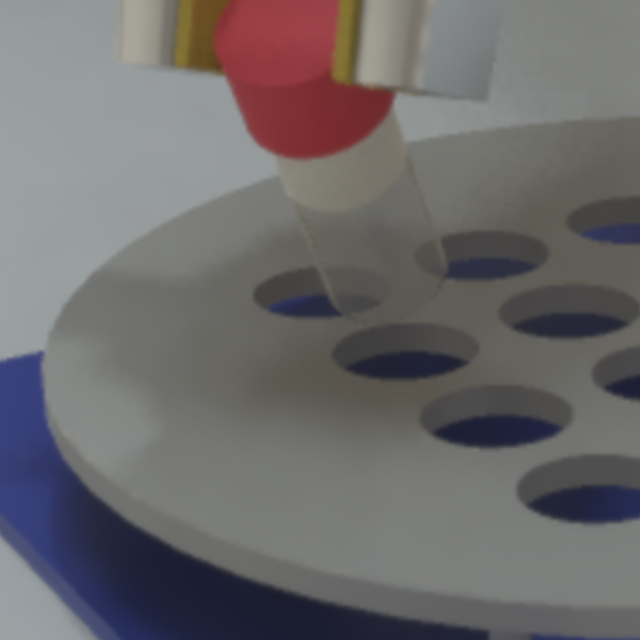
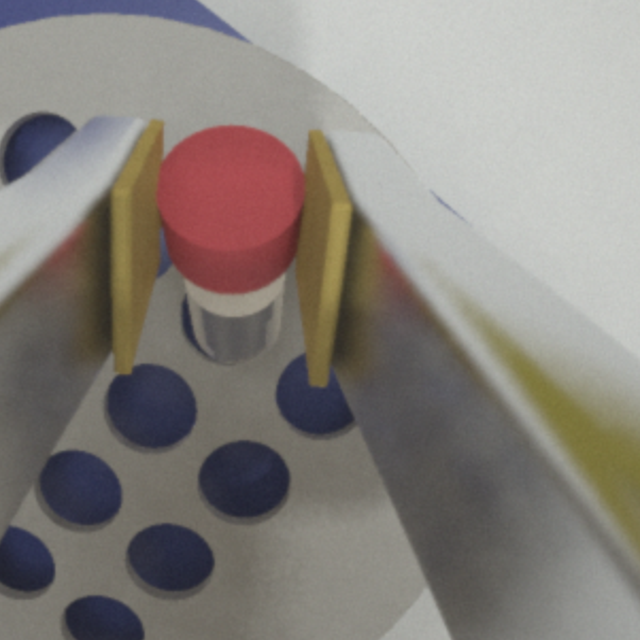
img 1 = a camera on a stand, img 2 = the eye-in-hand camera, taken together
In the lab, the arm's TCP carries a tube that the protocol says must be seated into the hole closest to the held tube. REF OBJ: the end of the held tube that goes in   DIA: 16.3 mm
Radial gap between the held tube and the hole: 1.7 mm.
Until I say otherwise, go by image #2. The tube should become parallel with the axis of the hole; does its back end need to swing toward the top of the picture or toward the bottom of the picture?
Down

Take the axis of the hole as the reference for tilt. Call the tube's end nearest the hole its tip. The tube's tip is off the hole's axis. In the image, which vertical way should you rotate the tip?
Up

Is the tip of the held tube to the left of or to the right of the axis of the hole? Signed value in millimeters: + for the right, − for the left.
2

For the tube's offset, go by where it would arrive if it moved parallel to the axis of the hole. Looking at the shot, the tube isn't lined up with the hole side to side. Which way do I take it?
Left
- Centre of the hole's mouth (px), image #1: [405, 350]
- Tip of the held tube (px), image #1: [388, 280]
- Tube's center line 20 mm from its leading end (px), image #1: [351, 180]
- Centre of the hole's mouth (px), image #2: [227, 318]
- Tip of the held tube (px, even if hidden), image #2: [236, 325]
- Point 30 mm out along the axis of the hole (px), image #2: [222, 342]
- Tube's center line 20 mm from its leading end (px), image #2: [234, 279]
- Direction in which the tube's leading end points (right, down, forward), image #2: [0.01, 0.55, 0.84]
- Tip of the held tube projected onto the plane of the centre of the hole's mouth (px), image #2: [237, 318]
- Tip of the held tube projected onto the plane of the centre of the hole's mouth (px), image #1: [392, 349]

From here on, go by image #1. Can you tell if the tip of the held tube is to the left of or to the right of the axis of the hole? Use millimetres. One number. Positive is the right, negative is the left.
-2

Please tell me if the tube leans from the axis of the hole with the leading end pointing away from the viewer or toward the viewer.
Away

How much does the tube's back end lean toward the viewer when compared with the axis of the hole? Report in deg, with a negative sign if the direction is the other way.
28
